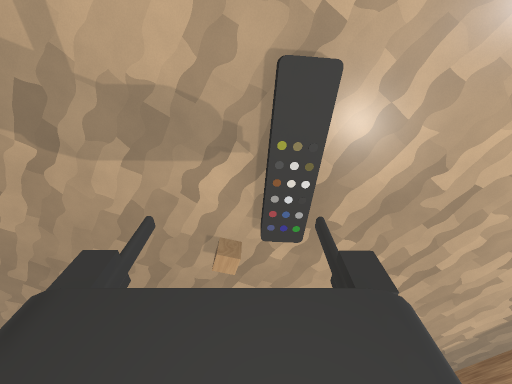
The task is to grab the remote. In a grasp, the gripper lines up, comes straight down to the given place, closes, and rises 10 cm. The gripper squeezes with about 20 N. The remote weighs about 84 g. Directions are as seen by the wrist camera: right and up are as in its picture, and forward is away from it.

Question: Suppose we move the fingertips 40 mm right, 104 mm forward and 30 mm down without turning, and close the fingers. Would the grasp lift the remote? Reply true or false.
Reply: false

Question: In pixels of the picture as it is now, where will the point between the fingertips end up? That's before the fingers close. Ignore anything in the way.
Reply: (283, 236)
